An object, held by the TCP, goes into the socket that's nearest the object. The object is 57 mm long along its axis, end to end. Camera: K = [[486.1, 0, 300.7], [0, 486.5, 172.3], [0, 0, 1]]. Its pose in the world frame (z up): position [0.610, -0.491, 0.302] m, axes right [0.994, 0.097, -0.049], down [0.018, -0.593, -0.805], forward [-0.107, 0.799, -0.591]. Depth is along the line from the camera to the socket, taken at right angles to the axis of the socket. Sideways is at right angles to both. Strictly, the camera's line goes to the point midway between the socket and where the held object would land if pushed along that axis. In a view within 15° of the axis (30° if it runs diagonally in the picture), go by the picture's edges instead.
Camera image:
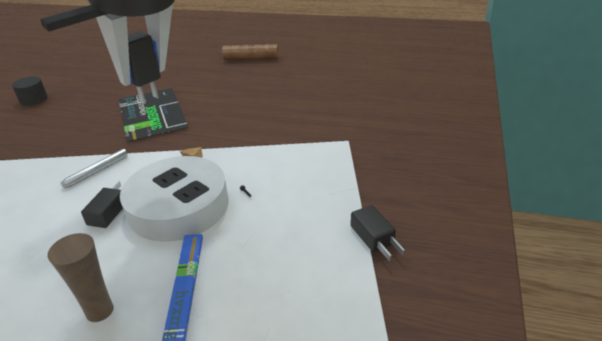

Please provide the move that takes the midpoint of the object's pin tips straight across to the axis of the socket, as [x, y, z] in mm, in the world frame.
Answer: [0.1, -0.1, 0.0]
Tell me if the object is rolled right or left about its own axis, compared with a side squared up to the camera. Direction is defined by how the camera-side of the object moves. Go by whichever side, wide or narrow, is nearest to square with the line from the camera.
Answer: right
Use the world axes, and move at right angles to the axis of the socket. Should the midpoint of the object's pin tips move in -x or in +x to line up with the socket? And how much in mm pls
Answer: 0 mm
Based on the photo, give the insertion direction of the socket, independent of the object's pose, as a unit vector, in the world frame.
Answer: [0.00, 0.00, -1.00]
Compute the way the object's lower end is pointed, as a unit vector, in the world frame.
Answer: [0.00, 0.00, -1.00]
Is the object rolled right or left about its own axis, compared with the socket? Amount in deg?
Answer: Unclear from this view: probably between 4 deg left and 24 deg right. I'd look again from closer, or from another side.
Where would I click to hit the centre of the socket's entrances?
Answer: [169, 177]
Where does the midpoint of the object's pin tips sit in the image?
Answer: [149, 100]
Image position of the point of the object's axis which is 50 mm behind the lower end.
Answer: [135, 44]
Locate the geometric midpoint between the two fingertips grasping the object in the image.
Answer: [143, 76]
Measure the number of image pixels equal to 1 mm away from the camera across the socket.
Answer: 0.6
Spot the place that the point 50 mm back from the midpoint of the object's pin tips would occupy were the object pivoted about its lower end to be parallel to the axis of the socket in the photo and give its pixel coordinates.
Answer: [135, 44]
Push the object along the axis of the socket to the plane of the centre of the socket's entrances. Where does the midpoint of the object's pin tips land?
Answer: [169, 177]
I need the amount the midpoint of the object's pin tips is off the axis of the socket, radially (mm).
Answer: 0 mm
